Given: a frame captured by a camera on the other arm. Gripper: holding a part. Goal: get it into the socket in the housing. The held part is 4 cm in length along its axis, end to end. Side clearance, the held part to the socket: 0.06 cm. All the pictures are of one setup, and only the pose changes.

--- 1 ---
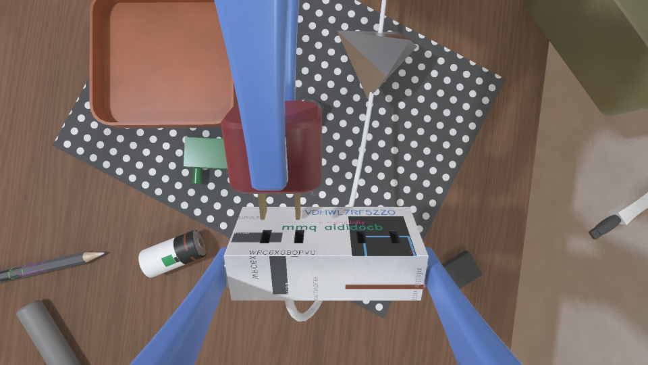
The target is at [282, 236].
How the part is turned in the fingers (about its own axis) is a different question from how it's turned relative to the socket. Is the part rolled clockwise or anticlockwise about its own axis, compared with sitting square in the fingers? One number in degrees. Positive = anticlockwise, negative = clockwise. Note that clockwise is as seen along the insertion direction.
0
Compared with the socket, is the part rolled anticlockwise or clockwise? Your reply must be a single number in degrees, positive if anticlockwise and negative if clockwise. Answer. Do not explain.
0
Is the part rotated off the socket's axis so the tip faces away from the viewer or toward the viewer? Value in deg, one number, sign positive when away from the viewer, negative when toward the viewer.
0

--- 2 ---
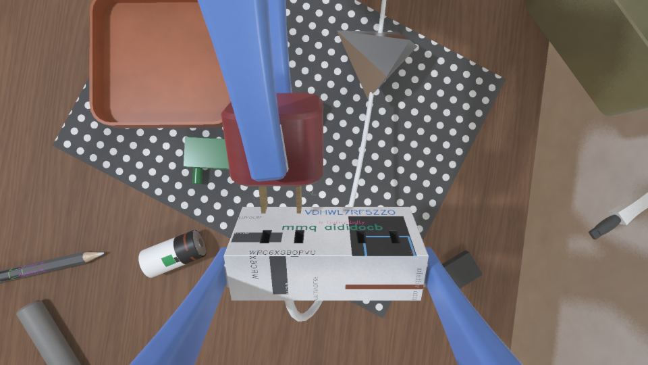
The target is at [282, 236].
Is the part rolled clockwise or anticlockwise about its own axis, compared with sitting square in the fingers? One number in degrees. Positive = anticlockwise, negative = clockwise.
0
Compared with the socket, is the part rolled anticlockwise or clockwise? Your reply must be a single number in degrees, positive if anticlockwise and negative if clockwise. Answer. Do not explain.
0
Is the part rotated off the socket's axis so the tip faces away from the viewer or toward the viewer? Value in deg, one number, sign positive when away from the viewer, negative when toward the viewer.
0

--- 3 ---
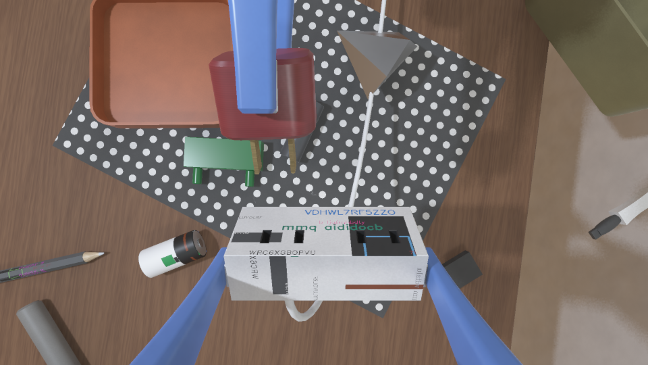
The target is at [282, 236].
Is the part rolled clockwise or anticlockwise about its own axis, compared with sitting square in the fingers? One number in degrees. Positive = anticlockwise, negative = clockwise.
-1
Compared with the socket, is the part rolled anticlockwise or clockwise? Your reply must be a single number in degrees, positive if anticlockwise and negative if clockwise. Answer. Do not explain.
0
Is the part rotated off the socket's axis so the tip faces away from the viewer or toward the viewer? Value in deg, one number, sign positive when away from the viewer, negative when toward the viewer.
-1

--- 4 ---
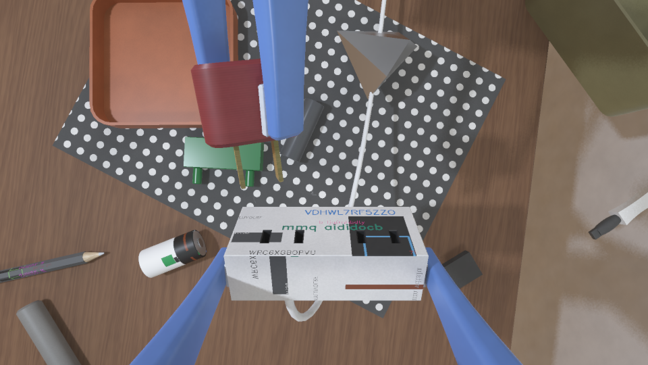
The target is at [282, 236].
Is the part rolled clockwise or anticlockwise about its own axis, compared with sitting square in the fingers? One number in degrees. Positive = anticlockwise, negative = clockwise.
-22
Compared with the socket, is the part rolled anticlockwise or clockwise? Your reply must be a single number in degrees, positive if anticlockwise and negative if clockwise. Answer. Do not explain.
18
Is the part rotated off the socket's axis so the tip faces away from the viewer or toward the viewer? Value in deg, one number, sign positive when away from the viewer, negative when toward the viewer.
-11

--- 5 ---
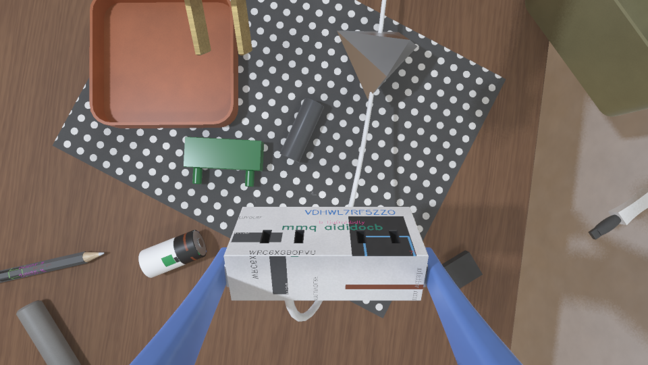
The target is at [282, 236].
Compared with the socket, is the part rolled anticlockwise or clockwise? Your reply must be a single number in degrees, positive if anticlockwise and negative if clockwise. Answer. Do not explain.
-11
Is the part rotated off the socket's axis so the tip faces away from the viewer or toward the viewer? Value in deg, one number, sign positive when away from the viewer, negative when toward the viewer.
1

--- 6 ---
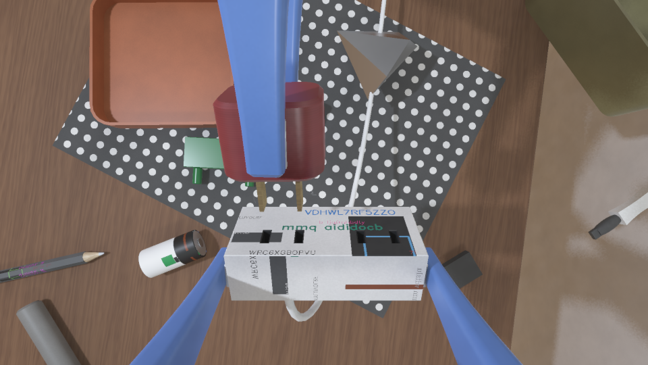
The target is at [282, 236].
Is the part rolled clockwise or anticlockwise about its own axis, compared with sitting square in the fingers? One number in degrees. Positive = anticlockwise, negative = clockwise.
0
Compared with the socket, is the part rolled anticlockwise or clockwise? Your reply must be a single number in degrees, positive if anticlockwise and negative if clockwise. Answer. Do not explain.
-1
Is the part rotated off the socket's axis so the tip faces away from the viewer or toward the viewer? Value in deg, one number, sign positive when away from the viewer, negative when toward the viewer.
0

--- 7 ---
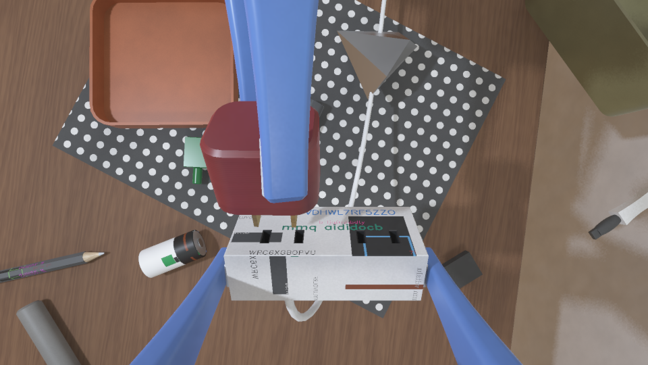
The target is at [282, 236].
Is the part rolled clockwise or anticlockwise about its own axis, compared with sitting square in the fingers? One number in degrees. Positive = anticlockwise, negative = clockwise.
-21
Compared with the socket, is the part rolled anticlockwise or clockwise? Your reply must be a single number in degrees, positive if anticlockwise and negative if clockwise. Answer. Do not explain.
-1
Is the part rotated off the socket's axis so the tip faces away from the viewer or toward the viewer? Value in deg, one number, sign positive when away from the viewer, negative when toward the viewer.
14

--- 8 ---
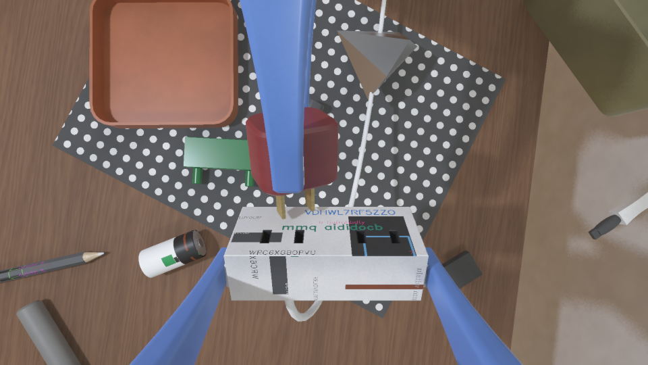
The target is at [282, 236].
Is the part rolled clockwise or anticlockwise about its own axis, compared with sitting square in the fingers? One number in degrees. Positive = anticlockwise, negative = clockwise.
26
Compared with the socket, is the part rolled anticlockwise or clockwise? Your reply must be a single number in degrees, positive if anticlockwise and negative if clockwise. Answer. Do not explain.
26
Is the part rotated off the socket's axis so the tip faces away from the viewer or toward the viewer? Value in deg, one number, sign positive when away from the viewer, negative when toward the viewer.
0
